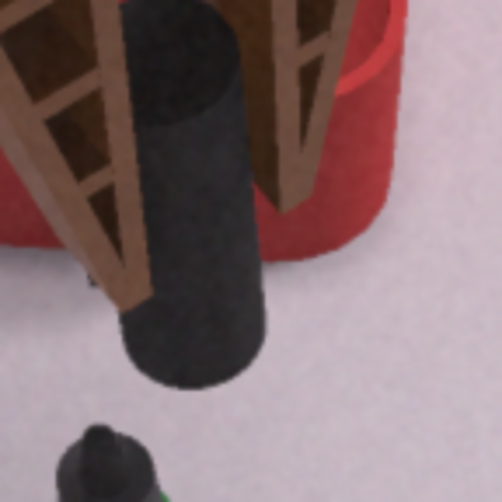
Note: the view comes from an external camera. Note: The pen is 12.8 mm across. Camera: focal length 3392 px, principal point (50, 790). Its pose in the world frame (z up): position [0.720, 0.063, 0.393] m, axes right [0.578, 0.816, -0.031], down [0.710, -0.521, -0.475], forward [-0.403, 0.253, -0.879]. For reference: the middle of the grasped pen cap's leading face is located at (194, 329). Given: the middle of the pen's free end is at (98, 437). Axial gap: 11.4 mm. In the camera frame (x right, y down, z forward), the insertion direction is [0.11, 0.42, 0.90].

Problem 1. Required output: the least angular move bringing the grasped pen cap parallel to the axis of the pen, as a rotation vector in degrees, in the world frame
[0, 0, 0]

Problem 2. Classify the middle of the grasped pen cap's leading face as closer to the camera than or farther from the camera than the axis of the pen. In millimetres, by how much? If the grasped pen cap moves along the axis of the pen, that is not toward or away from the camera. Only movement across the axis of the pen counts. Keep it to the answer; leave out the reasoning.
5 mm farther

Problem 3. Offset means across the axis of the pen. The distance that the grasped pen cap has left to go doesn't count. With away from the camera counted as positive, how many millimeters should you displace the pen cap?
-5 mm

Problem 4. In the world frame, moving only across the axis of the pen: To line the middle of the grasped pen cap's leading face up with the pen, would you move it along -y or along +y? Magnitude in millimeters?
13 mm -y

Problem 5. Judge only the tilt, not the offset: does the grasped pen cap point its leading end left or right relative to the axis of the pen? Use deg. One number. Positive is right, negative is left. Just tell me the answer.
0.4

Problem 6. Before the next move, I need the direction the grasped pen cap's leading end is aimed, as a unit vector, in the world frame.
[0.00, 0.10, -0.99]

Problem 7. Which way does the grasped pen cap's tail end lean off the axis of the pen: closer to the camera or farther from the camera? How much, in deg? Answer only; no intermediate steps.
0.2 degrees closer

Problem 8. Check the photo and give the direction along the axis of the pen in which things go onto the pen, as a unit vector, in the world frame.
[0.00, 0.09, -1.00]

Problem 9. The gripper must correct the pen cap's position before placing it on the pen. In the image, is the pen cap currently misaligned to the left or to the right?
To the right
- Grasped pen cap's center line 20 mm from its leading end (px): (180, 226)
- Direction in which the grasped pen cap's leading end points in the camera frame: [0.11, 0.42, 0.90]
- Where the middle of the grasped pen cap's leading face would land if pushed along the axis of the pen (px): (201, 384)
